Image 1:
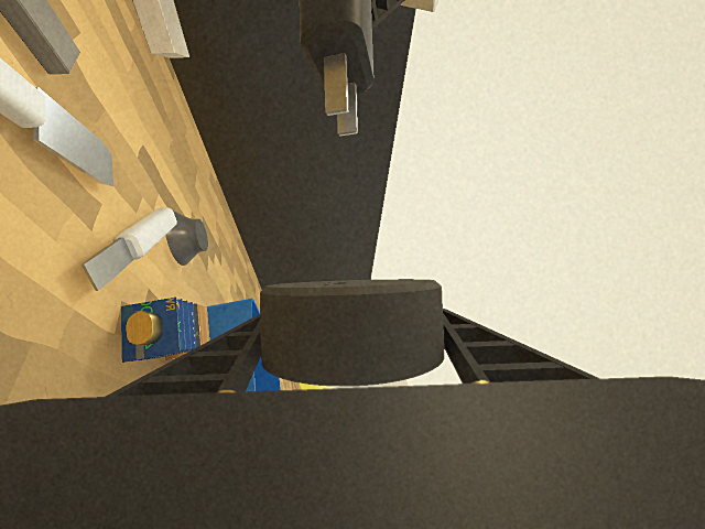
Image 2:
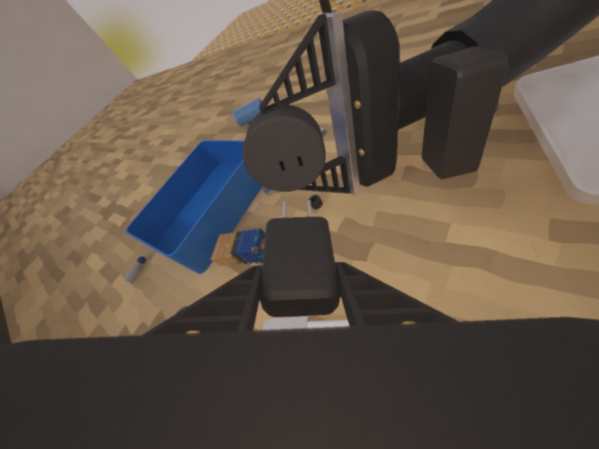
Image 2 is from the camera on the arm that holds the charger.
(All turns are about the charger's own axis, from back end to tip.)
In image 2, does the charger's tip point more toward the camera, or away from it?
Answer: away
